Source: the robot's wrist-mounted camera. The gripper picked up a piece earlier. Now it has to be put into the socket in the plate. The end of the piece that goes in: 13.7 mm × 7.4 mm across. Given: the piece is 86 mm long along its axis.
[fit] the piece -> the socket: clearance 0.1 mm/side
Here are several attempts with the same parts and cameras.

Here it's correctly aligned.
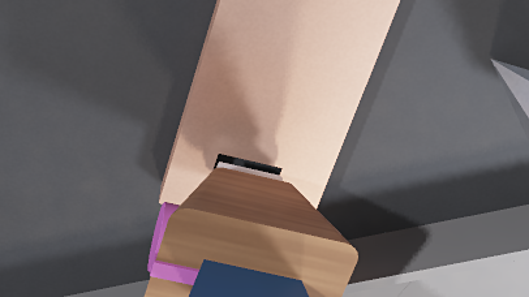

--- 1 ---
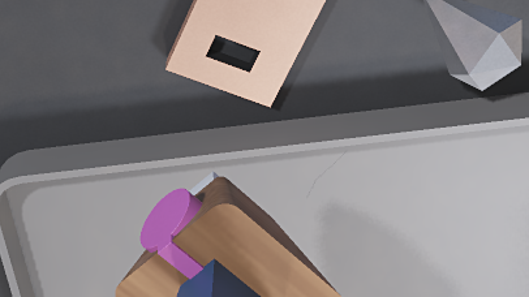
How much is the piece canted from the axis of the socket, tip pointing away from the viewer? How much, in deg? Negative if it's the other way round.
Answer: 1.8
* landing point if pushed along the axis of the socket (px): [220, 46]

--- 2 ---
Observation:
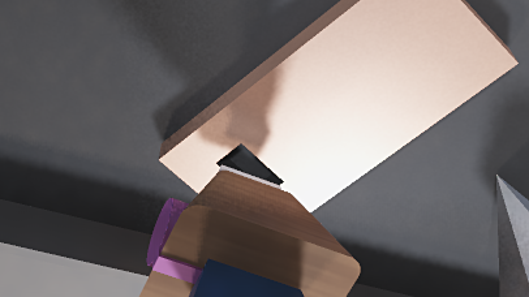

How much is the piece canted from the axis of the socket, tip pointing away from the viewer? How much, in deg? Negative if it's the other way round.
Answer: 1.0
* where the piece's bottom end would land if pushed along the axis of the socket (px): [244, 167]
